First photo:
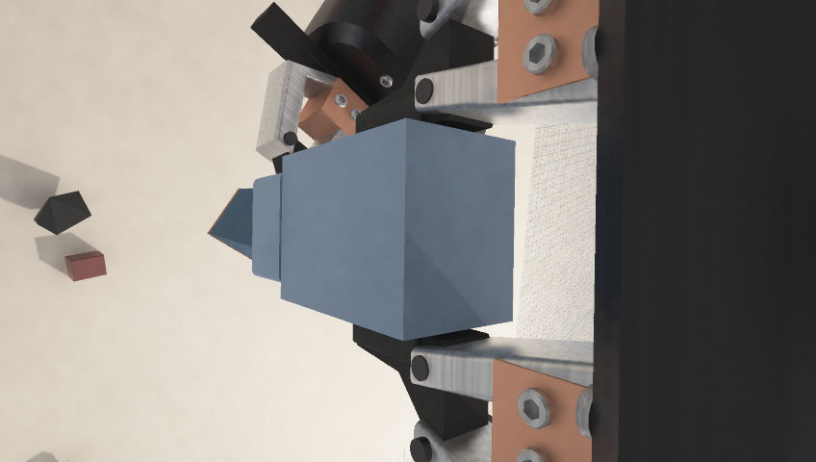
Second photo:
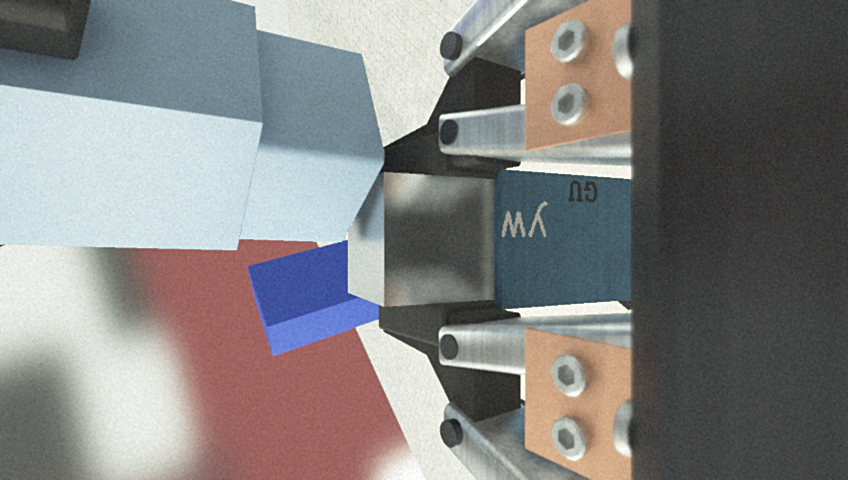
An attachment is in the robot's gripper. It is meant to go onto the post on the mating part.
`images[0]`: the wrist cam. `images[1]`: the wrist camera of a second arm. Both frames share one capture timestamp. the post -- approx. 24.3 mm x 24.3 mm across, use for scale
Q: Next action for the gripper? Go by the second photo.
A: Swing the attachment's tail end 2° down in the image and 3° away from the camera, pivoting on its leading end. Turn it 32° clockwise, as seen from its tail end. Shift the attachment 18 mm down in the image and 7 mm toward the camera. Then push it straight on.
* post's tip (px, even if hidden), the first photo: (347, 244)
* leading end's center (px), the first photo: (298, 227)
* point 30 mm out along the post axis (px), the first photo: (399, 253)
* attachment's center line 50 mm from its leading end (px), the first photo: (390, 229)
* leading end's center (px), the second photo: (351, 151)
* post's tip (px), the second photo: (364, 239)
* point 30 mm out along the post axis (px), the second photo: (200, 239)
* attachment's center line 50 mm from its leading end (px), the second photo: (56, 113)
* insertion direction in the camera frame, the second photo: [0.91, 0.00, 0.42]
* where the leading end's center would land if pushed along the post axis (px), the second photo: (356, 151)
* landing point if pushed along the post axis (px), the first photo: (297, 227)
